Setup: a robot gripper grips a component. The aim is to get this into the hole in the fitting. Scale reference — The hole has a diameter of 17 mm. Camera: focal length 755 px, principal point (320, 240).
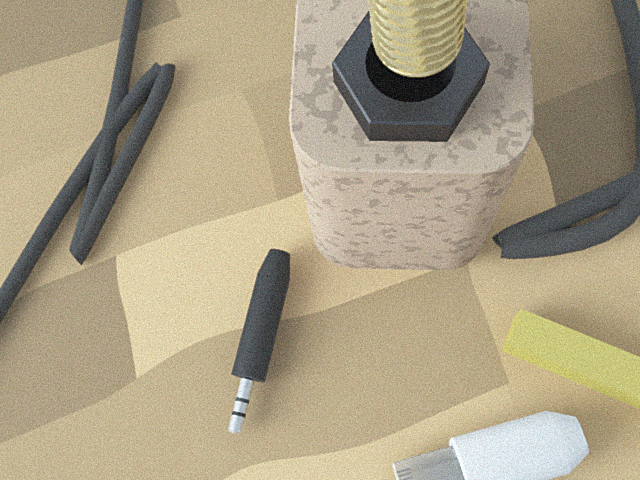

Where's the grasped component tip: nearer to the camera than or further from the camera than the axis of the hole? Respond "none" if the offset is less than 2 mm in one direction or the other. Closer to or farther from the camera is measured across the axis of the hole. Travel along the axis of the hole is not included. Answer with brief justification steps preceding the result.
Tip at (418, 38), hole at (410, 61)
Gap along the axis ≈ 8.7 mm
Pushed straight in, it lands at (415, 65)
Its miss has a component of 3.0 px nearer to the camera
Scale that way ≈ 4.71 px/mm
Offset = 3.0 / 4.71 = 0.6 mm
Answer: none

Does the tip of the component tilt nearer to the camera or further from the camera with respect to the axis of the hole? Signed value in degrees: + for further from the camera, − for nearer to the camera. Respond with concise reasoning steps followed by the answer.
If it were straight, the component would be seen about 33° from end-on
It's seen about 30° from end-on
Its upper end leans 33 - 30 = 3° nearer to the camera, so its tip points further from the camera
Answer: 3

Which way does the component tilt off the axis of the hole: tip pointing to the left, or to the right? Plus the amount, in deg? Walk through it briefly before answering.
Tip at (418, 38)
10 mm back along its center line: (417, 6)
If it were straight, that would be at (421, 3)
The difference has a component of 3.6 px to the left
At about 6.19 px/mm, that's 3.6 / 6.19 = 0.6 mm
Its upper end leans asin(0.6 / 10) = 3° that way, so its tip points to the right
Answer: Right, 3°
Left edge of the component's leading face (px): (377, 36)
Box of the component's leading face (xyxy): [377, 2, 459, 75]
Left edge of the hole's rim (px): (365, 58)
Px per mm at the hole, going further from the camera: 4.7
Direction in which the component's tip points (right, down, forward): [0.13, 0.26, 0.96]
